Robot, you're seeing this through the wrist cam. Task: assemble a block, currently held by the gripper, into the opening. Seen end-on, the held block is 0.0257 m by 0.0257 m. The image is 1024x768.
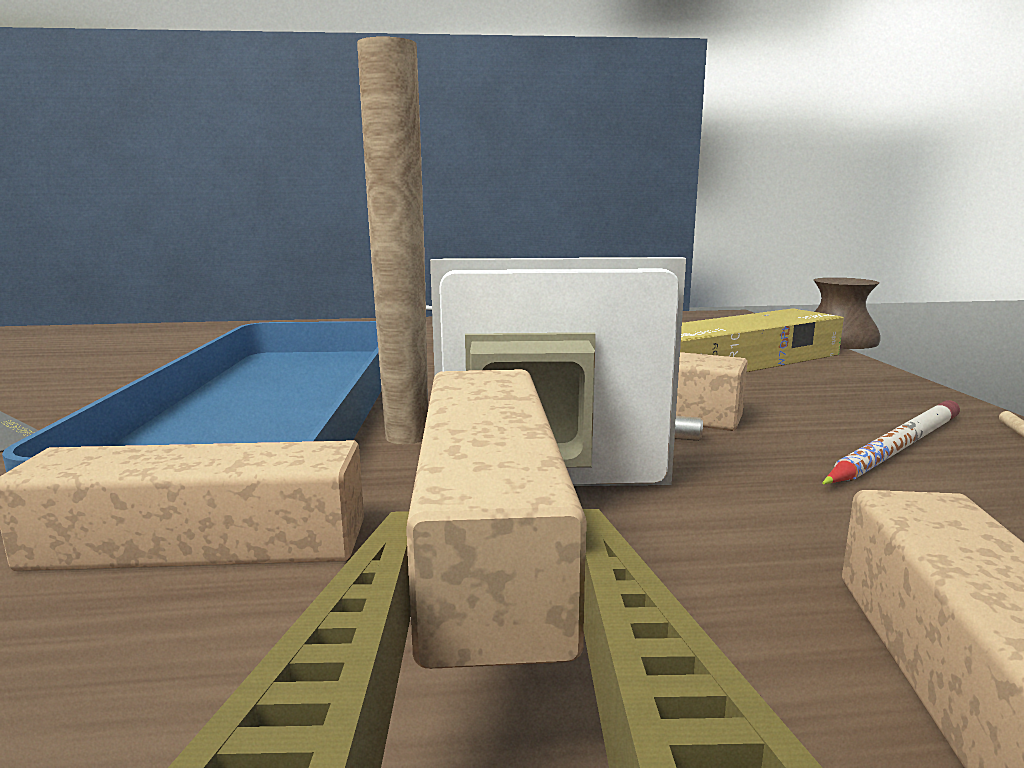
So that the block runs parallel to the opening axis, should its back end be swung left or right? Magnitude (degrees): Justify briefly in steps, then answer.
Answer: Tip at (483, 415)
50 mm back along its center line: (489, 491)
If it were straight, that would be at (477, 496)
The difference has a component of 12.3 px right
At about 5.05 px/mm, that's 12.3 / 5.05 = 2.4 mm
Its back end leans asin(2.4 / 50) = 3° that way, so its tip points left
Answer: Left, 3 deg
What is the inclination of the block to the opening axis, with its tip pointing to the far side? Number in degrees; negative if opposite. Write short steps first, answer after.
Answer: Tip at (483, 415)
50 mm back along its center line: (489, 491)
If it were straight, that would be at (477, 496)
The difference has a component of 4.6 px to the near side
At about 4.63 px/mm, that's 4.6 / 4.63 = 1.0 mm
Its back end leans asin(1.0 / 50) = 1° that way, so its tip points to the far side
Answer: 1
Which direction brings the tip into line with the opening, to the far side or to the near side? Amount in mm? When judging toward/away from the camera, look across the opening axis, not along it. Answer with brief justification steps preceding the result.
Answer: Tip at (483, 415), opening at (532, 411)
Gap along the axis ≈ 10.1 mm
Pushed straight in, it lands at (483, 404)
Its miss has a component of 9.3 px to the near side
Scale that way ≈ 3.34 px/mm
Offset = 9.3 / 3.34 = 2.8 mm
Answer: Far side, 2.8 mm
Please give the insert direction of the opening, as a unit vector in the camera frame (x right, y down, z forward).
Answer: [-0.02, -0.27, 0.96]
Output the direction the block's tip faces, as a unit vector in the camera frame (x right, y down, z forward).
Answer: [-0.07, -0.25, 0.97]
